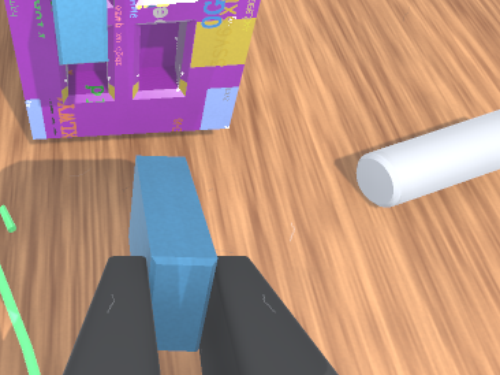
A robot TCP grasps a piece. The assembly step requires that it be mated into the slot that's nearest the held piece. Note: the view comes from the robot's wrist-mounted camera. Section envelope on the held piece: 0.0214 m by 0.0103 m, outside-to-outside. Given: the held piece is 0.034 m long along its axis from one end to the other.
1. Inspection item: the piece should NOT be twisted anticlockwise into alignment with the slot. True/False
False

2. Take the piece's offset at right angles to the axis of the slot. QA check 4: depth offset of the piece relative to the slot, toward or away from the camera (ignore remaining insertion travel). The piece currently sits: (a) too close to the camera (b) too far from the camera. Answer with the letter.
b

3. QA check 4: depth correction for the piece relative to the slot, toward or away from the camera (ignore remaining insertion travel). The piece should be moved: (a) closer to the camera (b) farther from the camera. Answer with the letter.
a

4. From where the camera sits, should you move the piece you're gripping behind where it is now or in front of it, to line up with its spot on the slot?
In front

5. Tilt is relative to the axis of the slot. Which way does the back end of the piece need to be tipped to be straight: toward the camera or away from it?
The back end needs to be tipped away from the camera.

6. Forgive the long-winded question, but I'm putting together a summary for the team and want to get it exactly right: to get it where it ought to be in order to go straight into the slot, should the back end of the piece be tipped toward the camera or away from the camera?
Away

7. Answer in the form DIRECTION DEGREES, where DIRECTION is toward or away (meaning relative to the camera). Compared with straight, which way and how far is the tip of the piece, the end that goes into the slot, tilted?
away 22

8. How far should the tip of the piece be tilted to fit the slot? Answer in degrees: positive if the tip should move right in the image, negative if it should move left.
+3°

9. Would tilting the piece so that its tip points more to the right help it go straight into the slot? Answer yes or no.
yes

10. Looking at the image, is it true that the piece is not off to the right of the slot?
Yes

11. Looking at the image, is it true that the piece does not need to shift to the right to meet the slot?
No

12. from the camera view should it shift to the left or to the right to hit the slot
to the right
